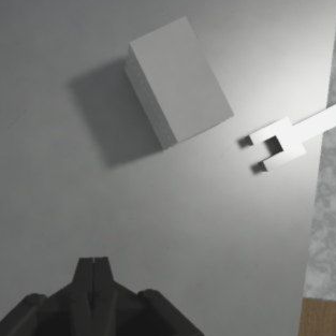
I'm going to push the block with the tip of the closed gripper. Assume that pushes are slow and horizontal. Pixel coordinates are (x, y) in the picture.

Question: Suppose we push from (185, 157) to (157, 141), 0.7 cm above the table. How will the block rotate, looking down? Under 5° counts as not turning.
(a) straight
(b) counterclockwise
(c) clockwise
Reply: c
